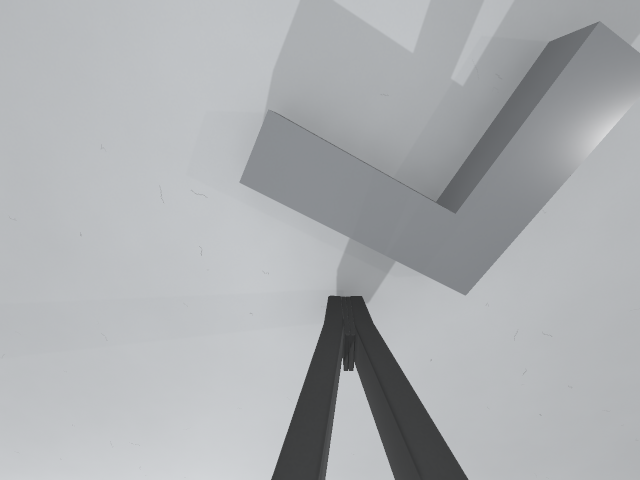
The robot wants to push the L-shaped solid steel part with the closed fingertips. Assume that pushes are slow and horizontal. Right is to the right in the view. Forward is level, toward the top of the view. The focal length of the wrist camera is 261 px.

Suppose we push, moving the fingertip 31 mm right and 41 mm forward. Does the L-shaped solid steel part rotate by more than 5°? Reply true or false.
true
